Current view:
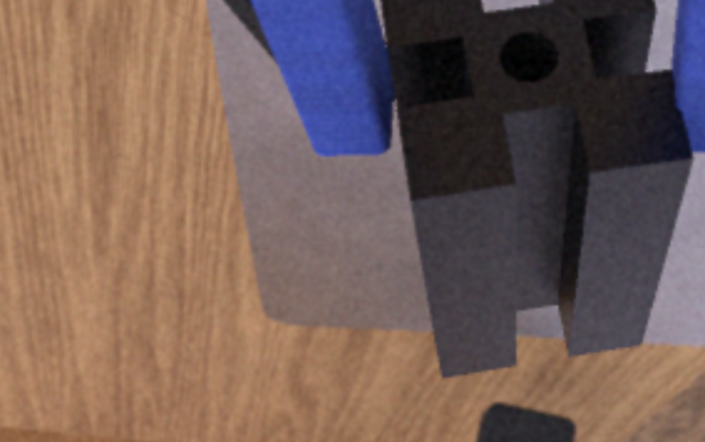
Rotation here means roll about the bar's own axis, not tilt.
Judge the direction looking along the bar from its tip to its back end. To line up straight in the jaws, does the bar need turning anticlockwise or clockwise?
Anticlockwise
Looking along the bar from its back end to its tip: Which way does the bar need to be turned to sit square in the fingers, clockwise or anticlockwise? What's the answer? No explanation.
Clockwise
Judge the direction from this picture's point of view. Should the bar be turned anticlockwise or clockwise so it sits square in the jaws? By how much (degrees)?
11 degrees clockwise
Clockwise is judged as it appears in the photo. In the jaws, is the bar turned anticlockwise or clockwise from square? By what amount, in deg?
11 degrees anticlockwise
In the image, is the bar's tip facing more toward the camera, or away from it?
Away
